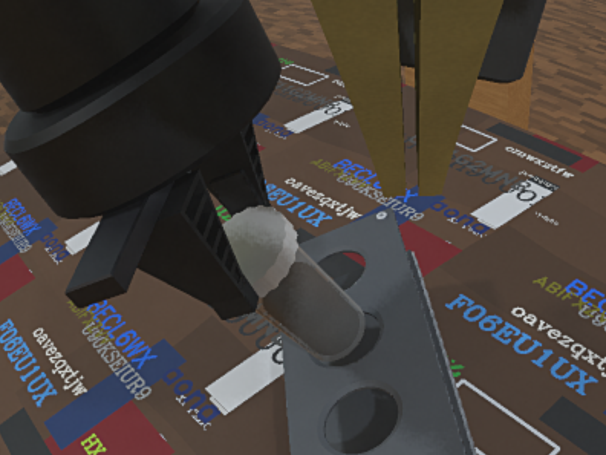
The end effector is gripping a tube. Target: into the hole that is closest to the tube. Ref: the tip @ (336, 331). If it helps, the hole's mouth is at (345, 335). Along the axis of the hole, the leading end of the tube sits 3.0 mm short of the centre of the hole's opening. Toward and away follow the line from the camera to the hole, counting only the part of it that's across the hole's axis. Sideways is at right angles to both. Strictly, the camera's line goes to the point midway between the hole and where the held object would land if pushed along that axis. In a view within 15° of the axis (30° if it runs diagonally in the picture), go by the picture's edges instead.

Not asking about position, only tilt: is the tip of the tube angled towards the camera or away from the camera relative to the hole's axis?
Away
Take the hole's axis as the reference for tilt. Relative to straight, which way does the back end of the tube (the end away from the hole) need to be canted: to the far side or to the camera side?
Far side
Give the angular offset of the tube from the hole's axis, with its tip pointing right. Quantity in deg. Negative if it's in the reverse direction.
11
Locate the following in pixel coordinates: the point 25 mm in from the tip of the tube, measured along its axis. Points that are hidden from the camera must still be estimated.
(302, 301)
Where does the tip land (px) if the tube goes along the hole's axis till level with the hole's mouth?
(339, 336)
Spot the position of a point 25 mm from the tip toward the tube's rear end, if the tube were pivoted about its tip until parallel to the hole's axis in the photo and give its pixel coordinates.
(308, 285)
